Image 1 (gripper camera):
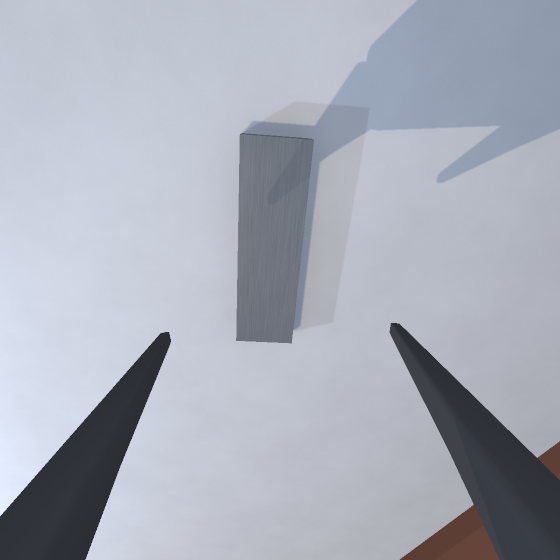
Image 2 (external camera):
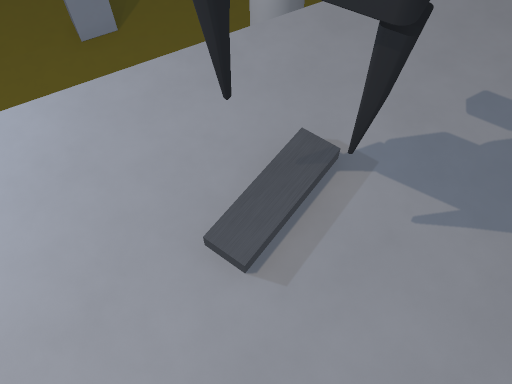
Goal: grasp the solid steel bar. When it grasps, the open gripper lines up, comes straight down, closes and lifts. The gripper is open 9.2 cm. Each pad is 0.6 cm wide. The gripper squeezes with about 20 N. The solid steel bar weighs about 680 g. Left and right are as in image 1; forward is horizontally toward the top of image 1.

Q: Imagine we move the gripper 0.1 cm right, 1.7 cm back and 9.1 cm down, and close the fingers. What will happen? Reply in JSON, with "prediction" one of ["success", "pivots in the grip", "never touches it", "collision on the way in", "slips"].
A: {"prediction": "success"}

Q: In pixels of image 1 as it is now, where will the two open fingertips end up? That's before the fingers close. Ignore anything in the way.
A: (211, 278) and (345, 273)

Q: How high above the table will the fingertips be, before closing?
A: 1.1 cm
